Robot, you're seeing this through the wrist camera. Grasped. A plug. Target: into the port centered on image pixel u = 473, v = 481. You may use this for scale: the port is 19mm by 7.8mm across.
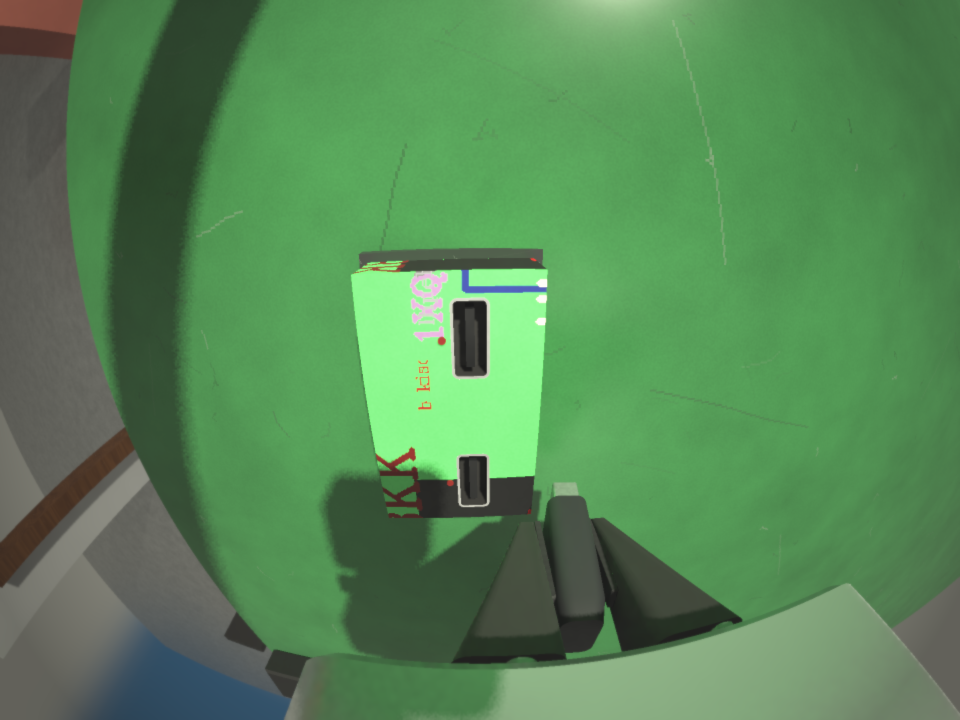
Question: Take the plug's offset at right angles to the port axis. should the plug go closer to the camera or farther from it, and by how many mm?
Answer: closer to the camera, 14 mm
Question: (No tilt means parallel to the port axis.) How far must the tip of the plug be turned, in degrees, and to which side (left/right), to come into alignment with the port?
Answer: 6 degrees, left
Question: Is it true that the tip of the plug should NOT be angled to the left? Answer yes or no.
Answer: no
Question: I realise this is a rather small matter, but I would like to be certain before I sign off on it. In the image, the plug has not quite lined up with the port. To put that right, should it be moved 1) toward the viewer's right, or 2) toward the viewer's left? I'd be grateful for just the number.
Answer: 2
